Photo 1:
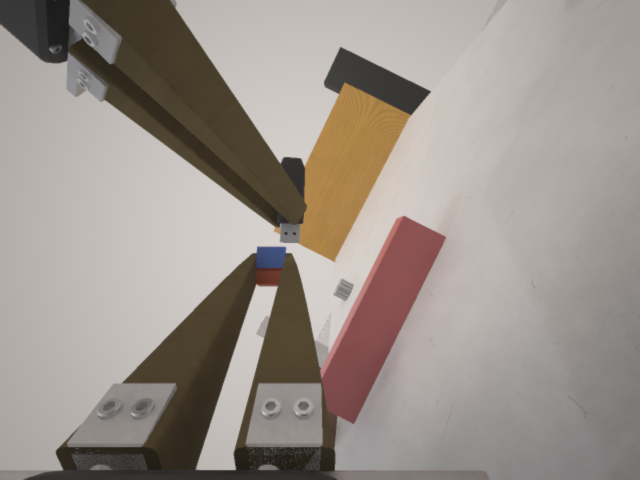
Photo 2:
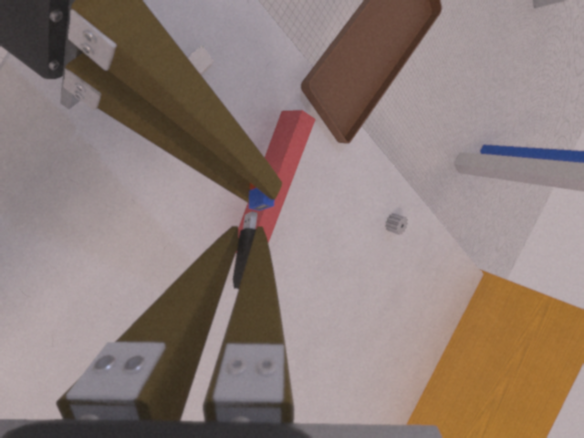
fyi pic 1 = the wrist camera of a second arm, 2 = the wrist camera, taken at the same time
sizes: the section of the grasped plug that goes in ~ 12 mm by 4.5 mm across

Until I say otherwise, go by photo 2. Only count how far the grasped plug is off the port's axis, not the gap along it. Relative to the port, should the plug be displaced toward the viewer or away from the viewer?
Toward the viewer

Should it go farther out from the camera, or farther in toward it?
Farther in toward the camera, 8.7 mm.

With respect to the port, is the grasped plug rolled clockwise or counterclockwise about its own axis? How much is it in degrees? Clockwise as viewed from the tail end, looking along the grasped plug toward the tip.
Counterclockwise, 10°

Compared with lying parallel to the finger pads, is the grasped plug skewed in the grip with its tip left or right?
Right

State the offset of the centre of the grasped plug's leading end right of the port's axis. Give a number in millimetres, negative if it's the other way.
-6.7

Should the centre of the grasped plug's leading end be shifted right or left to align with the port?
Right

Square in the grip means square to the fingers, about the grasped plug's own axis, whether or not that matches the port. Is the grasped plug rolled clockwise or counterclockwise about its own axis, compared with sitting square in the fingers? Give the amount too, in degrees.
Clockwise, 31°

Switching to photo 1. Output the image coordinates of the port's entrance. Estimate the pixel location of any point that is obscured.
(271, 246)

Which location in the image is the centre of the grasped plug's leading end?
(289, 242)

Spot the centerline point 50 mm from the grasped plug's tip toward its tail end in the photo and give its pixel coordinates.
(292, 161)

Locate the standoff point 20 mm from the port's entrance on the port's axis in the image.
(272, 214)

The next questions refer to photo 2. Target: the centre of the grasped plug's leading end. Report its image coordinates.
(251, 213)

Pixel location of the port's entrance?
(261, 207)

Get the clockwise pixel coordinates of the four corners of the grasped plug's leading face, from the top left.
(245, 214), (251, 211), (257, 212), (250, 215)

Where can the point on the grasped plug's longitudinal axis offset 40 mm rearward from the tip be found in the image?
(242, 270)

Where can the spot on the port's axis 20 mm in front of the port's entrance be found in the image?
(260, 236)

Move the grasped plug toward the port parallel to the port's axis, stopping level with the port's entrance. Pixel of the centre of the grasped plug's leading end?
(251, 210)

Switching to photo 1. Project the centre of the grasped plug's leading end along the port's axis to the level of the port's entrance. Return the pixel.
(289, 246)
